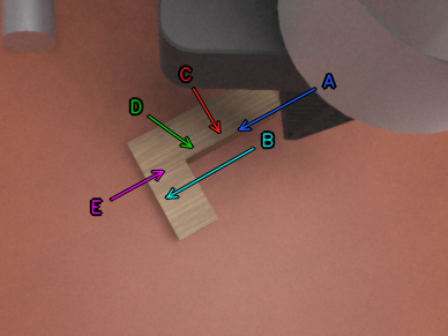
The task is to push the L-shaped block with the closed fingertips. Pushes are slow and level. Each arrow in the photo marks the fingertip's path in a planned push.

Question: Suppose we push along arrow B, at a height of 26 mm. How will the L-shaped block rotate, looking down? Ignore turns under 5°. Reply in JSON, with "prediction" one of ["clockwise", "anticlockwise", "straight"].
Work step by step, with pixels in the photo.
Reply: The push goes from (253, 148) to (167, 197).
In the photo, it goes mostly left.
The center of mass is at (197, 150).
The push's line passes below the center of mass.
Pushing left, below the center of mass, turns it clockwise.
Answer: {"prediction": "clockwise"}
